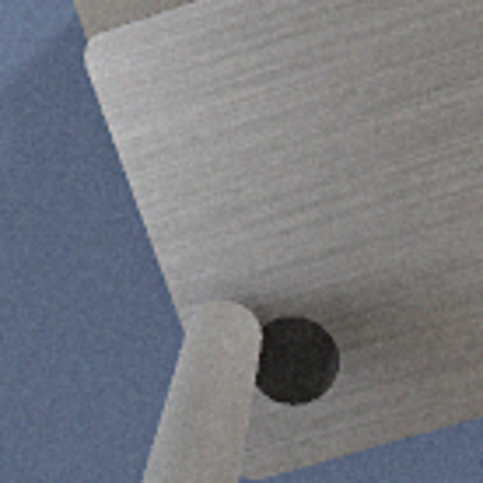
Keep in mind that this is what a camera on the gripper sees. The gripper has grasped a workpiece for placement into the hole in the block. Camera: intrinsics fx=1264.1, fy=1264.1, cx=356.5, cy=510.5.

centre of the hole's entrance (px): (293, 361)
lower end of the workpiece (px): (224, 335)
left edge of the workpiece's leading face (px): (188, 327)
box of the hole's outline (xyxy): [246, 316, 339, 404]
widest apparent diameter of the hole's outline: 93 px
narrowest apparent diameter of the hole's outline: 88 px
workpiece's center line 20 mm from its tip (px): (208, 406)
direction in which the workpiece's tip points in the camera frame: [0.00, -0.52, 0.85]
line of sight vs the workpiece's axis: 24 degrees
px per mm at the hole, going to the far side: 7.5
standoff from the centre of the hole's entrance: 0.7 mm
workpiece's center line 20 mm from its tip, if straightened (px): (209, 386)
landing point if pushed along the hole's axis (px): (225, 333)
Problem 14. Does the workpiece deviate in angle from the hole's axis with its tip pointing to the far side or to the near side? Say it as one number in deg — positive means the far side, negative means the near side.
-7
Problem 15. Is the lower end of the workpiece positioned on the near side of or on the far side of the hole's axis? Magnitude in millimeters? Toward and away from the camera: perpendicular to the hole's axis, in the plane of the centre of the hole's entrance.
1.7 mm to the near side
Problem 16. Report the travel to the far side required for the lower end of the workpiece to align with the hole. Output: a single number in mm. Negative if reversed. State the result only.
1.7
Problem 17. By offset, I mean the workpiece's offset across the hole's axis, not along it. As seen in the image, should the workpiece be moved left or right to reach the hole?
Right
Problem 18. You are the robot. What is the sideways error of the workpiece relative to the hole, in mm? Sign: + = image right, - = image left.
-9.1 mm
